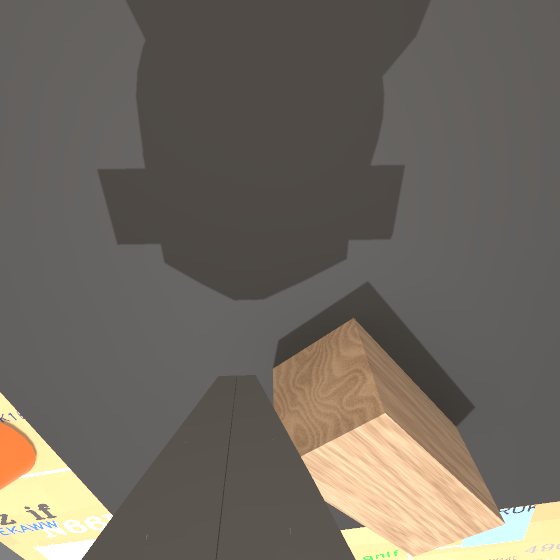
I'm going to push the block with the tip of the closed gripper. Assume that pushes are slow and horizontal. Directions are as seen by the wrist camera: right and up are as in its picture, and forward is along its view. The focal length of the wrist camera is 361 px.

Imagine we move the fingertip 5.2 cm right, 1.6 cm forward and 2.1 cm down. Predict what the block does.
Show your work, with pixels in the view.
The push goes from [239, 391] to [394, 439].
In the view, it goes mostly right.
The center of mass is at [385, 443]. Projected to the push's height, it's at [396, 480].
The push's line passes above the center of mass.
Pushing right, above the center of mass, turns it clockwise.
Answer: It slides, and turns clockwise by about 15° (seen from above).
